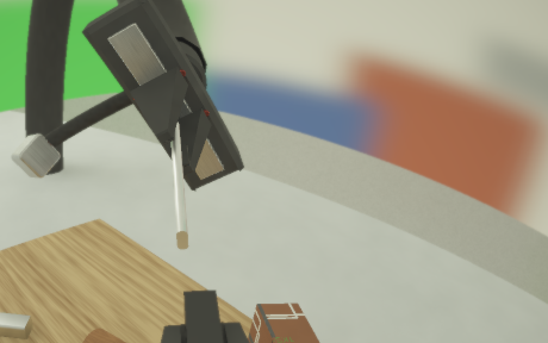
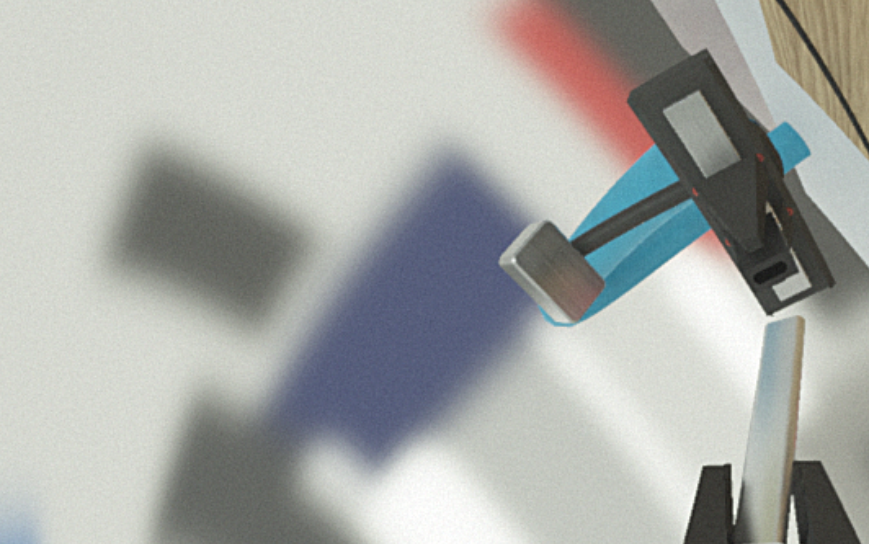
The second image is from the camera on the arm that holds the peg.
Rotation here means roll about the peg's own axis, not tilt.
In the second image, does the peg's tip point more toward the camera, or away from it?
Away
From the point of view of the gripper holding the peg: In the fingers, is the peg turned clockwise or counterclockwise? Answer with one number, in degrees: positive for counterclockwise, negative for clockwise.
25.6
